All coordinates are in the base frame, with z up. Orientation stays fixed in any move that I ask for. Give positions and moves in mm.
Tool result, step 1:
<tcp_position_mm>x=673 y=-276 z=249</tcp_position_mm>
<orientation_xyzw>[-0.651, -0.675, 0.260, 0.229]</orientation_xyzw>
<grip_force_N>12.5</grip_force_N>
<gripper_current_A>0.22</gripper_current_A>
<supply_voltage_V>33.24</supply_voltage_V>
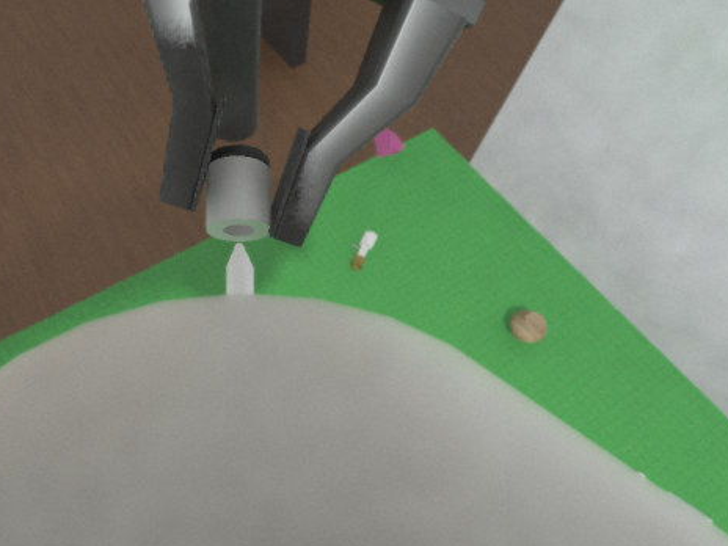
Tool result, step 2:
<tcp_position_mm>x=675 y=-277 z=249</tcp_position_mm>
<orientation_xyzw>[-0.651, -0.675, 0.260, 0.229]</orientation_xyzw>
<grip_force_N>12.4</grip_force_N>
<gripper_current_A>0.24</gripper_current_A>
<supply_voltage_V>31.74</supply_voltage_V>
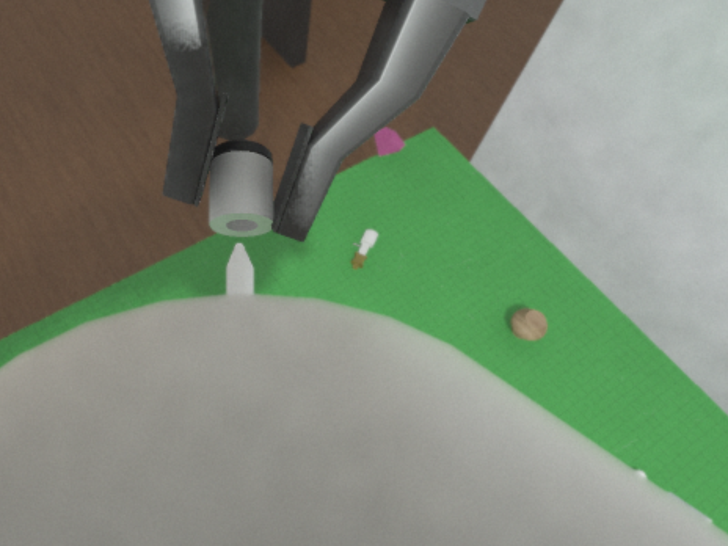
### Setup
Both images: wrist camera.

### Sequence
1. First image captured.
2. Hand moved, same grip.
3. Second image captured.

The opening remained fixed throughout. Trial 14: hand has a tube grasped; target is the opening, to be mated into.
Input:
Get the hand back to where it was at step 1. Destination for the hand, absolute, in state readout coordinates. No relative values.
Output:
x=673 y=-276 z=249
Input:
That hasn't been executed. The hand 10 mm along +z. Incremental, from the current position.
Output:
x=0 y=0 z=10
